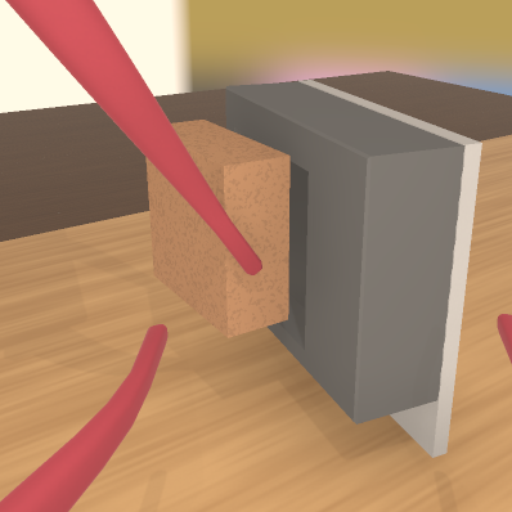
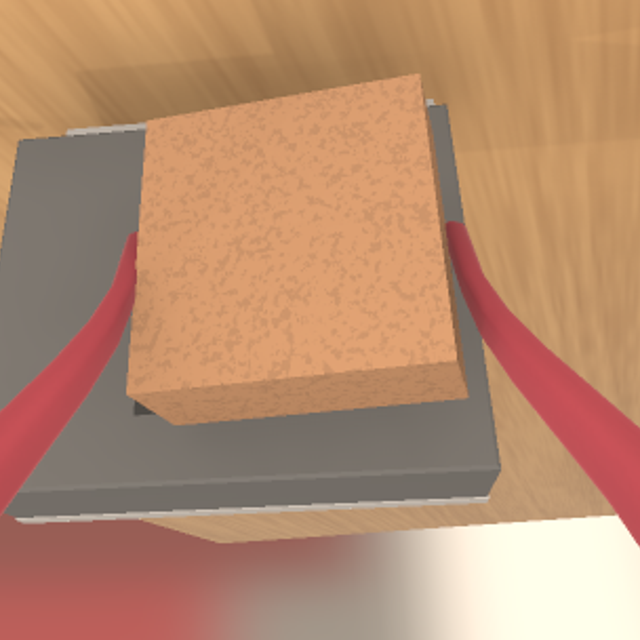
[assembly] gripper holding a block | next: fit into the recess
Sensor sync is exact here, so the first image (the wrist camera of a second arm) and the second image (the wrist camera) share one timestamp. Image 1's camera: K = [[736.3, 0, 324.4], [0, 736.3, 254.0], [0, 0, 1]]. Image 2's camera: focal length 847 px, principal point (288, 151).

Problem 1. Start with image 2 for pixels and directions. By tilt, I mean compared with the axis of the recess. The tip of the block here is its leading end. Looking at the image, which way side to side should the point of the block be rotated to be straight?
Left
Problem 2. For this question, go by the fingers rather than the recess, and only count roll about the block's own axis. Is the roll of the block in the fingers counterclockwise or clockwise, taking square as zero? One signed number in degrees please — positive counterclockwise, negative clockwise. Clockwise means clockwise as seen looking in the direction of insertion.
0
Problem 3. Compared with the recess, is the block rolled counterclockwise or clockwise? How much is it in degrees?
0°
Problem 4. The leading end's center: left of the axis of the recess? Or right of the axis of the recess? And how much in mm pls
4.8 mm right
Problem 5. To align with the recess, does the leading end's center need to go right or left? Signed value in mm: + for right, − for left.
-4.8
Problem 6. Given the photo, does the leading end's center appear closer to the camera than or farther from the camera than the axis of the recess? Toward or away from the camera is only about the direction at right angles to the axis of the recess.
Closer
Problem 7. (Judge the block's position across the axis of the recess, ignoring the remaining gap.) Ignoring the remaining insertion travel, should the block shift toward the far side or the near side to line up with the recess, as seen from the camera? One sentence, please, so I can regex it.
It should shift toward the far side.
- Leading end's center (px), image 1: (244, 215)
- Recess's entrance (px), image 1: (267, 233)
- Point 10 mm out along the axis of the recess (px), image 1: (238, 237)
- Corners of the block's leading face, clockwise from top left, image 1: (203, 119), (290, 155), (288, 319), (208, 262)
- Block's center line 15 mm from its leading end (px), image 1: (202, 224)
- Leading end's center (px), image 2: (310, 272)
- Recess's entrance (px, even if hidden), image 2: (282, 263)
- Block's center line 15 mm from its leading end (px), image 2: (290, 239)
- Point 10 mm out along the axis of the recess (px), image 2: (276, 241)
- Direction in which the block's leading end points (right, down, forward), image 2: [0.26, 0.50, 0.83]
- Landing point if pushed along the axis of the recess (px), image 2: (313, 283)
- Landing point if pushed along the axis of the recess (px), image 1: (260, 213)
